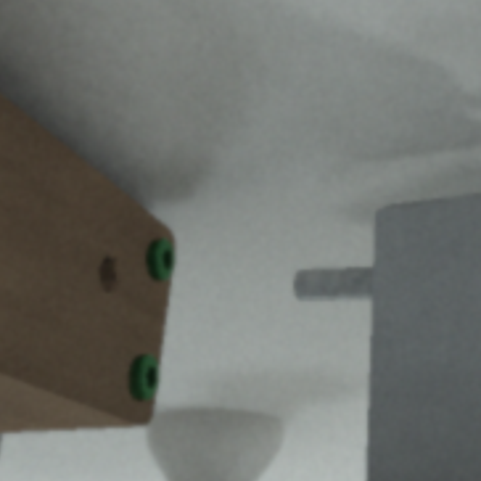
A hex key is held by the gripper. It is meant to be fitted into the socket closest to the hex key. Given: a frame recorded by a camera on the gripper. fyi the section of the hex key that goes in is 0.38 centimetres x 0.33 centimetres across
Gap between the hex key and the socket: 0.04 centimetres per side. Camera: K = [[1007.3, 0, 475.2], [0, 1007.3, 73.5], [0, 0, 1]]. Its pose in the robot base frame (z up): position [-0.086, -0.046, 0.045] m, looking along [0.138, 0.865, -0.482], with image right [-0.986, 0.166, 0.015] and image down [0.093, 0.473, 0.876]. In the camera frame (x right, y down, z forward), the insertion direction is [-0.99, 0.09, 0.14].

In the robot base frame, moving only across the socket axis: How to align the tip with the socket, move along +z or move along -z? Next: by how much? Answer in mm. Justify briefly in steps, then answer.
Move toward the bottom of the picture ≈ -2.8 mm, along [0.00, 0.32, 0.95]
Move to the far side ≈ 2.3 mm, along [0.00, 0.95, -0.32]
z: -2.8 × 0.95 + 2.3 × -0.32 = -3.4 mm
So: 3.4 mm -z
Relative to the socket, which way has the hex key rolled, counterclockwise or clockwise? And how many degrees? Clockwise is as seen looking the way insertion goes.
Unclear from this view: somewhere between 22° clockwise and 15° counterclockwise. A closer look or another angle would help.
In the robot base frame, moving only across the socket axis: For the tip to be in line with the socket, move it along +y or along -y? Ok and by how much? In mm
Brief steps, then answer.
Move toward the bottom of the picture ≈ -2.8 mm, along [0.00, 0.32, 0.95]
Move to the far side ≈ 2.3 mm, along [0.00, 0.95, -0.32]
y: -2.8 × 0.32 + 2.3 × 0.95 = 1.3 mm
So: 1.3 mm +y
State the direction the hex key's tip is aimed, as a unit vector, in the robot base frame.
[1.00, -0.05, -0.01]
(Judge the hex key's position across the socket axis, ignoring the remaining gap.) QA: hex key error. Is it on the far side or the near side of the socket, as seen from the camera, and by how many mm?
Near side, 2.3 mm
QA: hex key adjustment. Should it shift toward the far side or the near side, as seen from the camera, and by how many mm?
Far side, 2.3 mm
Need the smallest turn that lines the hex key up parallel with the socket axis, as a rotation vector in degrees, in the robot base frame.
[0, -1, 3]
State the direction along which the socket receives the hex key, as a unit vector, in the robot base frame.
[1.00, 0.00, 0.00]
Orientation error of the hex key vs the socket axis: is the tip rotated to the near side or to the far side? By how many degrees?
3° to the near side
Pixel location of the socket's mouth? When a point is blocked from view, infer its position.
[109, 274]
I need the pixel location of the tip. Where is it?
[297, 285]
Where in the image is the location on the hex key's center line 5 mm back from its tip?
[339, 284]
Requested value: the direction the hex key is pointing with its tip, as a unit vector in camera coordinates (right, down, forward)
[-0.99, 0.06, 0.10]
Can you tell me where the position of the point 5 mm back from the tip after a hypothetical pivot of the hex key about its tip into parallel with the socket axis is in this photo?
[339, 282]
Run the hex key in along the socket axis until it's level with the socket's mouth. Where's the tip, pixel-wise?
[100, 298]
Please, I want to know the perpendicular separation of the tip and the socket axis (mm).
3.6
